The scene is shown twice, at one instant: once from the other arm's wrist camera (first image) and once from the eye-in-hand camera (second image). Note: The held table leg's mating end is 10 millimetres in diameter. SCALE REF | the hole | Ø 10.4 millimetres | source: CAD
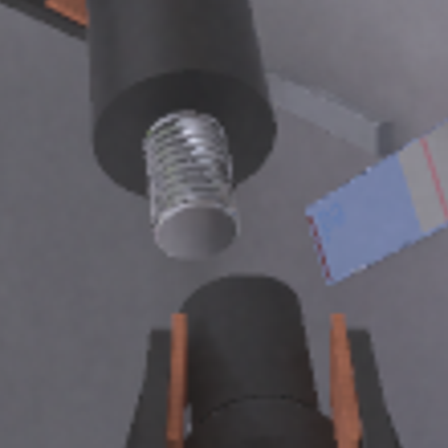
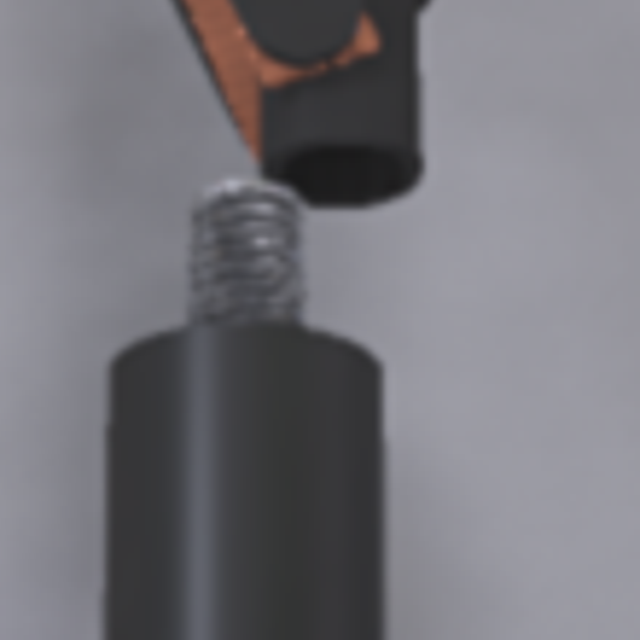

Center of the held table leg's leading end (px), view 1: (197, 233)
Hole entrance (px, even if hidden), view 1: (239, 313)
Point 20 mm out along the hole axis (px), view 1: (221, 186)
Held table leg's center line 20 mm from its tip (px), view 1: (181, 110)
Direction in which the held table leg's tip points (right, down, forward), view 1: [0.10, 0.68, -0.73]
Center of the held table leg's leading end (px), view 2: (246, 206)
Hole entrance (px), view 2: (341, 174)
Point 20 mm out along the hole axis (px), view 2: (345, 392)
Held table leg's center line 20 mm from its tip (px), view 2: (245, 433)
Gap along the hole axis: 5 mm
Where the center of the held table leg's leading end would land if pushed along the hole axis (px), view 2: (246, 149)
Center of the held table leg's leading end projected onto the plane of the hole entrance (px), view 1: (201, 269)

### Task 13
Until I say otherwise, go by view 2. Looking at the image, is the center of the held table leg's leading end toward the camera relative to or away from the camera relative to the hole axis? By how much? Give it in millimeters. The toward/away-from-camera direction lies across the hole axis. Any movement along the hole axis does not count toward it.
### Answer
Toward, 5 mm

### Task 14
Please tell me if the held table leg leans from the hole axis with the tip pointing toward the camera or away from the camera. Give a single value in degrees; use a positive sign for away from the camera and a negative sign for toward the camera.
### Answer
0

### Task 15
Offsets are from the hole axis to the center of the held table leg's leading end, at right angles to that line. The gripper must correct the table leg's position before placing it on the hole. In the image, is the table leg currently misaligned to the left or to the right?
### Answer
To the left

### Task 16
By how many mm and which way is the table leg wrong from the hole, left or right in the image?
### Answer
8 mm left
